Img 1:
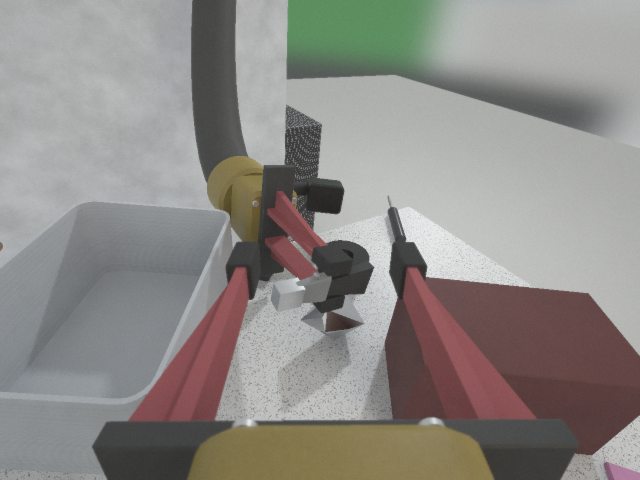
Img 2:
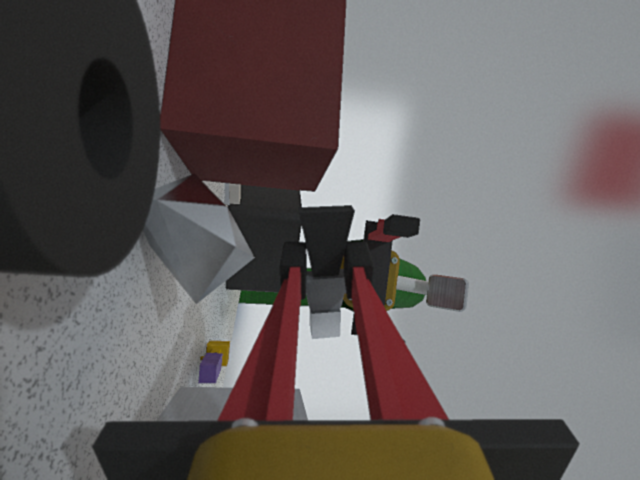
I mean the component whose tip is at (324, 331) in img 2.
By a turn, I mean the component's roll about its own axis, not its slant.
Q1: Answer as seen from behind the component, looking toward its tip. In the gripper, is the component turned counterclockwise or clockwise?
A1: Counterclockwise

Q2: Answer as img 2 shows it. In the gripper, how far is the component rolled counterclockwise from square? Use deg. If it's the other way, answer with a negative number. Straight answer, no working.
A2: 7

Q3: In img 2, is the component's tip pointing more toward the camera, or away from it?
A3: Away
